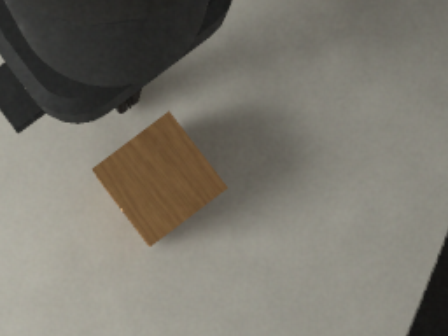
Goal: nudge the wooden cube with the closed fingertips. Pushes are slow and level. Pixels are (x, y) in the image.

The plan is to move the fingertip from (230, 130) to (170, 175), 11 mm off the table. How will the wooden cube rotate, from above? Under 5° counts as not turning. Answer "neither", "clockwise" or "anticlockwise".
neither
